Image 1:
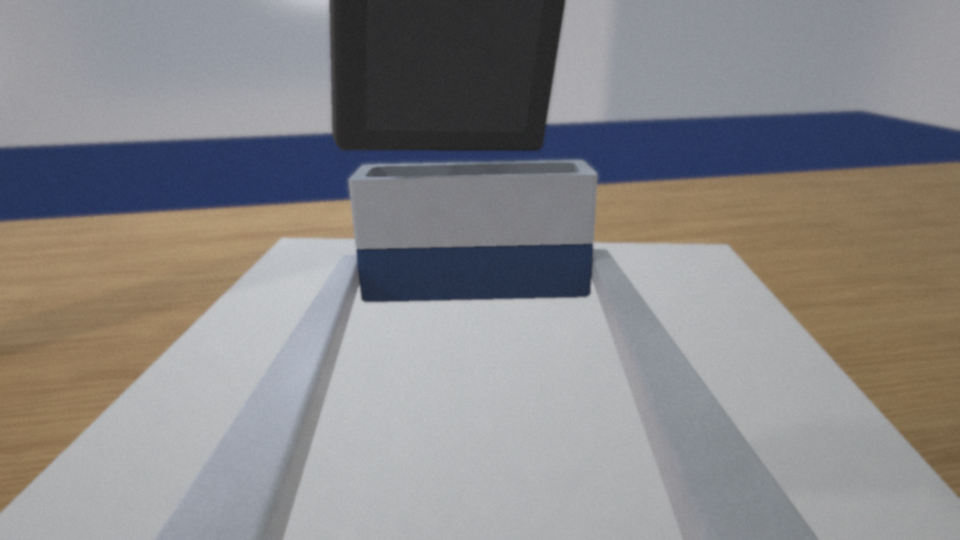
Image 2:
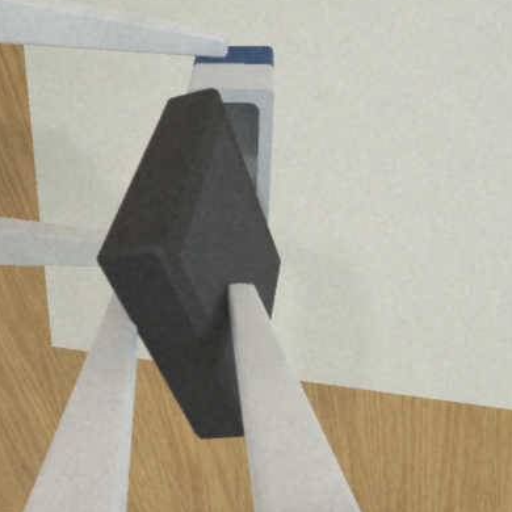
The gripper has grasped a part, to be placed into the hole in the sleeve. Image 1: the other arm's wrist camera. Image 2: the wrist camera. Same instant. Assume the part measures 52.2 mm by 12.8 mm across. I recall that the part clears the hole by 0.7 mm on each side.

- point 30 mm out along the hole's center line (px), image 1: [470, 42]
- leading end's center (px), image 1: [440, 144]
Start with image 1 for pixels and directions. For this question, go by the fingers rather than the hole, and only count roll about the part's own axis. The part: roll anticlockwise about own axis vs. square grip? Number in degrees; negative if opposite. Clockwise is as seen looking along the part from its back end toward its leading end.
20
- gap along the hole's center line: 6.4 mm
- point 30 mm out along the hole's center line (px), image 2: [223, 267]
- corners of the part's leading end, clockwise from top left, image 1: [335, 137], [523, 139], [539, 151], [341, 150]
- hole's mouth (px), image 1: [473, 169]
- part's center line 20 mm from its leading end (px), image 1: [446, 60]
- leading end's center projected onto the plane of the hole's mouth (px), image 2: [229, 174]
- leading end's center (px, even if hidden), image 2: [228, 186]
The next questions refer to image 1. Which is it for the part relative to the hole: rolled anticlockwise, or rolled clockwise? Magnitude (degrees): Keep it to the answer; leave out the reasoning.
19° anticlockwise
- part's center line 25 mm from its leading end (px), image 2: [210, 251]
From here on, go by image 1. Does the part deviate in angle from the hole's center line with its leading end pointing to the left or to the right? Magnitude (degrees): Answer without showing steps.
7° left
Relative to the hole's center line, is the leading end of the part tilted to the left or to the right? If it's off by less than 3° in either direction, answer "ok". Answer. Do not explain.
left
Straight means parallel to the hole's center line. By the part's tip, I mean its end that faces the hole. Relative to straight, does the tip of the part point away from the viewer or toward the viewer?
away
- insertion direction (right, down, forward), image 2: [0.07, -0.60, 0.80]
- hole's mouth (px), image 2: [229, 202]
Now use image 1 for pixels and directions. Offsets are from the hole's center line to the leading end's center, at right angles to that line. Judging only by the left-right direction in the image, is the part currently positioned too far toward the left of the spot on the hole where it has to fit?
Yes
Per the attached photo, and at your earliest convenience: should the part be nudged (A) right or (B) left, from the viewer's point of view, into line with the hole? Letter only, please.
A
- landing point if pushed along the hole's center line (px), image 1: [441, 169]
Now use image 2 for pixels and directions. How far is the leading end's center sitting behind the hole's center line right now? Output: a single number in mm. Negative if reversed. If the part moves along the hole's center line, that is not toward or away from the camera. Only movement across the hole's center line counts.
-8.0
